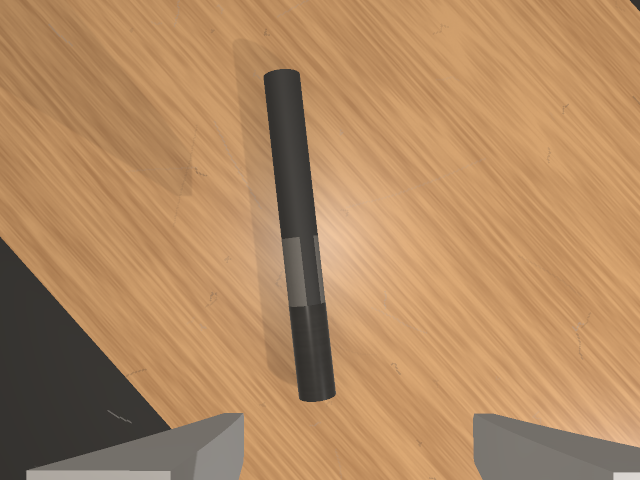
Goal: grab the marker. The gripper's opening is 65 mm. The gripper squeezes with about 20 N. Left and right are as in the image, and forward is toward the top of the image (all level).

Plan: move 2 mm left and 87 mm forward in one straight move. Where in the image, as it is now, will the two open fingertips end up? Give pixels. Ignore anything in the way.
(236, 130) and (463, 130)

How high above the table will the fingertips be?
80 mm

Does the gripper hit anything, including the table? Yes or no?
No

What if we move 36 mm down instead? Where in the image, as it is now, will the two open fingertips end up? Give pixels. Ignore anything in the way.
(260, 396) and (441, 397)
